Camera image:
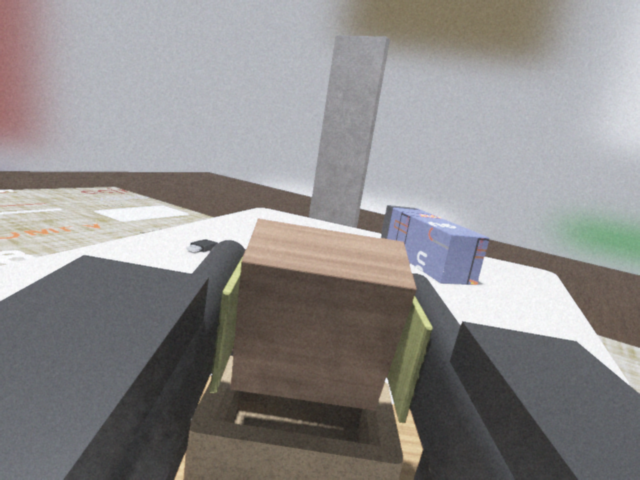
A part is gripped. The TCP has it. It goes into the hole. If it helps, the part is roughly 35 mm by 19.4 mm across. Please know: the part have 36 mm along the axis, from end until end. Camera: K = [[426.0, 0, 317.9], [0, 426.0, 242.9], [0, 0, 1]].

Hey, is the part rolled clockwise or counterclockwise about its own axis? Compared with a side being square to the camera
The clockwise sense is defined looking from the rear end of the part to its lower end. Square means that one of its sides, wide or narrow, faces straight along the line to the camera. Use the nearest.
Counterclockwise

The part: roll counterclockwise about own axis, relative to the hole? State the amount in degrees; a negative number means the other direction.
+2
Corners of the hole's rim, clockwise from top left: [241, 370], [366, 390], [371, 439], [223, 415]
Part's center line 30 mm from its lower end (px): [325, 274]

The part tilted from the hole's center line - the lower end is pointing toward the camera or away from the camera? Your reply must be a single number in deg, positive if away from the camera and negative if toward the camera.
+15
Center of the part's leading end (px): [306, 370]

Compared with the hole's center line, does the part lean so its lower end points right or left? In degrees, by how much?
Left, 2 deg

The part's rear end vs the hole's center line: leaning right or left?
Right
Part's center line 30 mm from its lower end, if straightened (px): [323, 259]
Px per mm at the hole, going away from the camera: 2.3
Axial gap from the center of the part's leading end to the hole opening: 8.8 mm

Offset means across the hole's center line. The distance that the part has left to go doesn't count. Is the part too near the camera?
No

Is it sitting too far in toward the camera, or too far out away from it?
Too far out away from it
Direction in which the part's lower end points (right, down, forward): [-0.16, 0.86, 0.49]
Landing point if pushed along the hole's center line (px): [301, 399]
